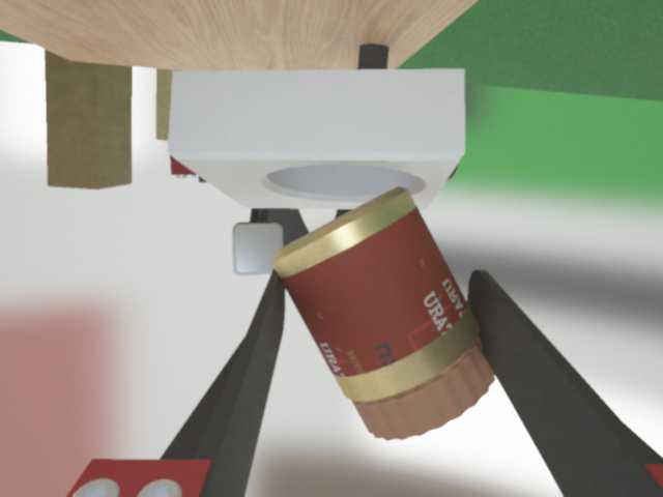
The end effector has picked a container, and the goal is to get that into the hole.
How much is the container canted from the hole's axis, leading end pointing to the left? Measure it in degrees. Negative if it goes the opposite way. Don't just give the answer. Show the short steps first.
Leading end at [336, 219]
50 mm back along its center line: [410, 359]
If it were straight, that would be at [331, 384]
The difference has a component of 80.3 px to the right
At about 3.26 px/mm, that's 80.3 / 3.26 = 24.6 mm
Its rear end leans asin(24.6 / 50) = 29° that way, so its leading end points to the left
=> 29
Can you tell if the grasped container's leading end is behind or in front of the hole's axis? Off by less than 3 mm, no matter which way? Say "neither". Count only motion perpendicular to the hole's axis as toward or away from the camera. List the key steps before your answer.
Leading end at [336, 219], hole at [343, 186]
Gap along the axis ≈ 11.7 mm
Pushed straight in, it lands at [336, 182]
Its miss has a component of 3.5 px toward the viewer
Scale that way ≈ 0.71 px/mm
Offset = 3.5 / 0.71 = 4.9 mm
=> In front
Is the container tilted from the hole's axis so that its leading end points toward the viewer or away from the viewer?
Toward
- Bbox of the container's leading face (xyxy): [274, 186, 398, 252]
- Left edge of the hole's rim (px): [267, 184]
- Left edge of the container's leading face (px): [274, 252]
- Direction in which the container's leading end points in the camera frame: [-0.47, -0.88, -0.06]
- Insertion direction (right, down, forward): [0.03, -0.99, 0.11]
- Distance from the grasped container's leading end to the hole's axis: 5.3 mm
